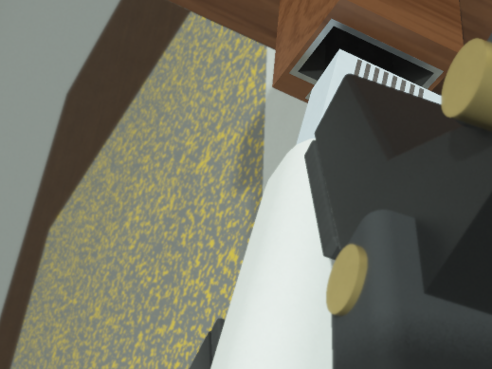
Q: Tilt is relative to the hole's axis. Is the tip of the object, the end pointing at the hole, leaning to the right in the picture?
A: Yes
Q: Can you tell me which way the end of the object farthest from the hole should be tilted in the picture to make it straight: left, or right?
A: Right
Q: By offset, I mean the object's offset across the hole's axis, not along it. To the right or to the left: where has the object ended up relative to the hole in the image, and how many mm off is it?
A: To the right, 1 mm
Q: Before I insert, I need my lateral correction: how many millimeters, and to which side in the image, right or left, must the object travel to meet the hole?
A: 1 mm, left
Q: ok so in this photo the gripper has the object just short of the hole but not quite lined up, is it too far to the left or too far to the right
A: too far to the right
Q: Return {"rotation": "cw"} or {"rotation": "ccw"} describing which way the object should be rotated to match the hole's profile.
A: {"rotation": "cw"}
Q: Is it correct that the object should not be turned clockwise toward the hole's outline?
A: No
